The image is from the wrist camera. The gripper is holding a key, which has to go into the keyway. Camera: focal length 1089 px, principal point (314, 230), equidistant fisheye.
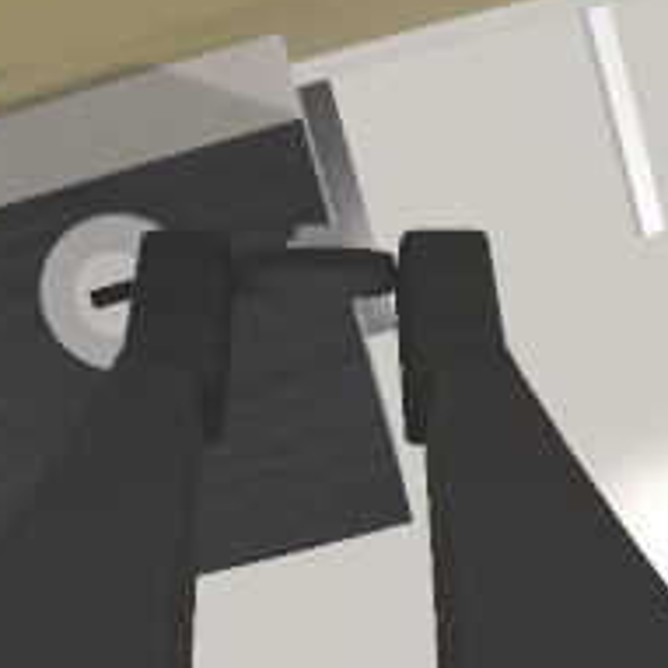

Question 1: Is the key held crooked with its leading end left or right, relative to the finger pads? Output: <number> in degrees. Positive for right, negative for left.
0

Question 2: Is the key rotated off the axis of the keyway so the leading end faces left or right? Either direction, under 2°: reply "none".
none

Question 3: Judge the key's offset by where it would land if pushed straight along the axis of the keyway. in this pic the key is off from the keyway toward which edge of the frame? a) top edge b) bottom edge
a

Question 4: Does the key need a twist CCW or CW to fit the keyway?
It needs a 16° twist CCW.

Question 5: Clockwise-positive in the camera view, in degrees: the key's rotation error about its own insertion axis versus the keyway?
16°
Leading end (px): (314, 233)
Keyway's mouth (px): (116, 293)
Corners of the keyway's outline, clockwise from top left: (88, 291), (138, 277), (144, 295), (94, 309)
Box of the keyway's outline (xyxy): [88, 277, 144, 309]
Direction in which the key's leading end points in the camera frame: [0.00, -0.11, 0.99]
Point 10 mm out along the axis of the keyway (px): (105, 304)

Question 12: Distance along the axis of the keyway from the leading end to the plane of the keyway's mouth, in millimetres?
Unclear from nearly end-on: probably 0 to 14 mm. A side view would settle it.
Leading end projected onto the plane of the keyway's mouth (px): (314, 232)
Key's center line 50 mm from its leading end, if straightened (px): (314, 282)
